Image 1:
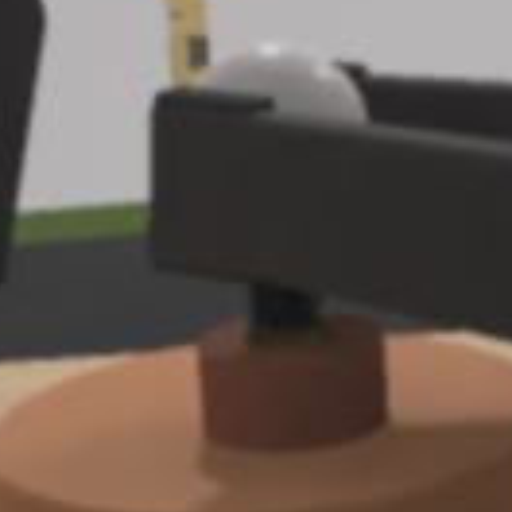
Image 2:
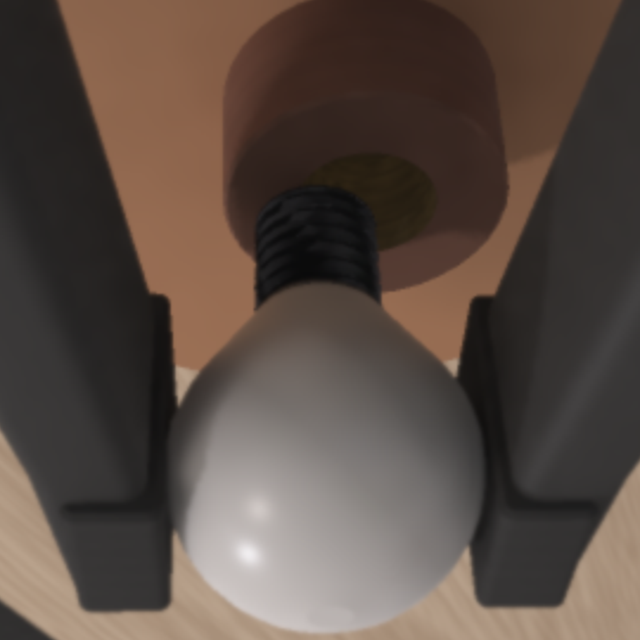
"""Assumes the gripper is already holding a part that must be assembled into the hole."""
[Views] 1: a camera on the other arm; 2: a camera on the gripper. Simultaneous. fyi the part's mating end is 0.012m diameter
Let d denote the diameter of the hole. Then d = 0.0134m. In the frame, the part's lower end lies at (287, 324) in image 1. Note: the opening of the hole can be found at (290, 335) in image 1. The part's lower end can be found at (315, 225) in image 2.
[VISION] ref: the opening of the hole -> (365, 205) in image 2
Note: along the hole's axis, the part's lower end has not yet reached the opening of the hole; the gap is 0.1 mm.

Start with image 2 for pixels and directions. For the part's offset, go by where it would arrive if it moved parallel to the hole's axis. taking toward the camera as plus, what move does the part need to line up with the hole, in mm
+2.2 mm
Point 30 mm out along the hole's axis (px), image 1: (276, 129)
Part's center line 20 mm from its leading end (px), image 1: (277, 191)
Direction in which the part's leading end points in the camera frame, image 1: [0.04, 0.98, 0.21]
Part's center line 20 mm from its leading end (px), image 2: (321, 398)
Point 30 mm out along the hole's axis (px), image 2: (383, 478)
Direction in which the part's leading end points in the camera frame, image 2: [-0.03, -0.89, 0.46]
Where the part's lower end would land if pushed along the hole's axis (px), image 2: (315, 224)
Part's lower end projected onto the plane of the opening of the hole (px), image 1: (287, 325)

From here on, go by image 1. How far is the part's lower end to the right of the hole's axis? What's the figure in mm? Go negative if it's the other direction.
-0.4
